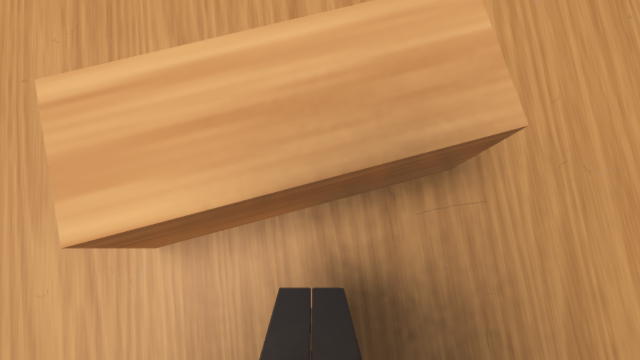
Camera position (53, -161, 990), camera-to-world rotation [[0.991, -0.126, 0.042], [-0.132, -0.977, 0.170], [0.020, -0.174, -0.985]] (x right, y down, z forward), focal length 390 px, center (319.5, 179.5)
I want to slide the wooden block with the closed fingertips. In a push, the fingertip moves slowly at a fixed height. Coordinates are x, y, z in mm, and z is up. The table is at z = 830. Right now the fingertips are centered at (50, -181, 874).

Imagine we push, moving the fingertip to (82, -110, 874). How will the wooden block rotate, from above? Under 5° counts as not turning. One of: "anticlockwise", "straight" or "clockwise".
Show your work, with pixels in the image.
The push goes from (311, 321) to (383, 73).
In the image, it goes mostly up.
The center of mass is at (288, 134). Projected to the push's height, it's at (286, 121).
The push's line passes right of the center of mass.
Pushing up, right of the center of mass, turns it counterclockwise.
Answer: anticlockwise

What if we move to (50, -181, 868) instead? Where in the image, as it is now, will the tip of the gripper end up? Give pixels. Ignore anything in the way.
(311, 317)

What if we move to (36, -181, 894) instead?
(252, 345)

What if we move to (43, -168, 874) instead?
(282, 277)

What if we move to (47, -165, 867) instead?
(295, 264)
